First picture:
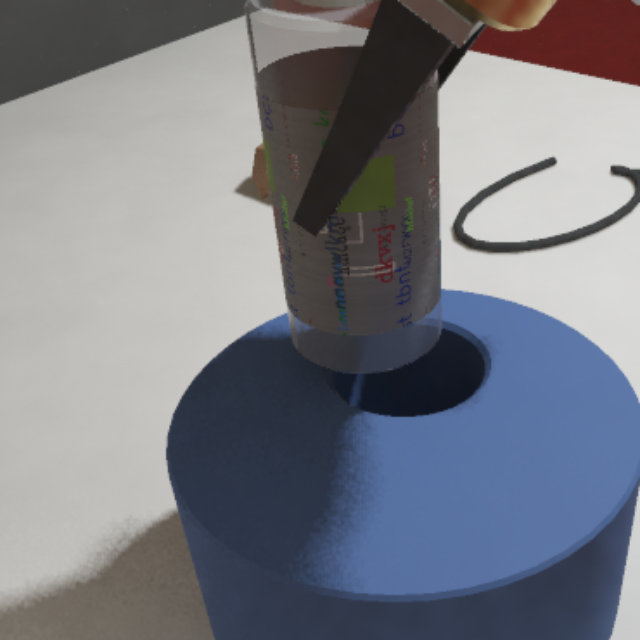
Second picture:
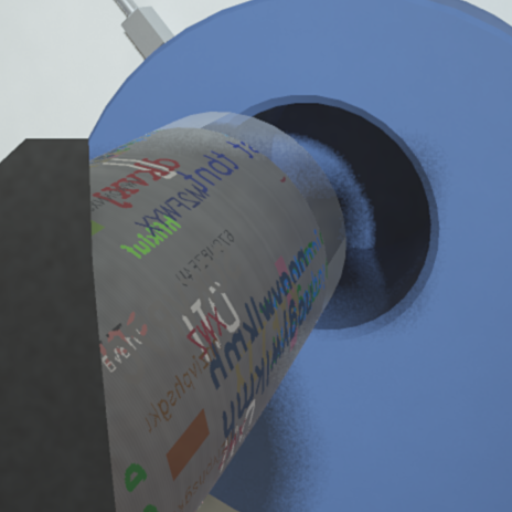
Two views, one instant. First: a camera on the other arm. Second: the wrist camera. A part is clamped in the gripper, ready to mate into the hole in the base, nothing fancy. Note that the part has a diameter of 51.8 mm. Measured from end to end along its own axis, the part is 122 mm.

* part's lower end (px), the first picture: [367, 332]
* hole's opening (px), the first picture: [407, 363]
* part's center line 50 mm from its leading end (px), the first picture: [356, 198]
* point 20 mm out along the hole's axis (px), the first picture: [405, 315]
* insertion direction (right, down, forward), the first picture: [0.01, 0.77, 0.64]
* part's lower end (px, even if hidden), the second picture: [231, 228]
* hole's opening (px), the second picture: [308, 226]
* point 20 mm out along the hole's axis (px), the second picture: [279, 263]
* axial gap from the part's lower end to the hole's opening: 0.0102 m
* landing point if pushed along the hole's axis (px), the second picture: [248, 212]
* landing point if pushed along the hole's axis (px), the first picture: [368, 356]
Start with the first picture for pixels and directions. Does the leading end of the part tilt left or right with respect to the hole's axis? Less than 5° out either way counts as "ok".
ok
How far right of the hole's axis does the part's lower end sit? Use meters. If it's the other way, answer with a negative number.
-0.0133
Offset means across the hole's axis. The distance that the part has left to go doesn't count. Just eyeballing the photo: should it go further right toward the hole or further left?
It should go further right.
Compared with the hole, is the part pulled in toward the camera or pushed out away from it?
Pushed out
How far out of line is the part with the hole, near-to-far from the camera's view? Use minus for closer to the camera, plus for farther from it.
+5.7 mm
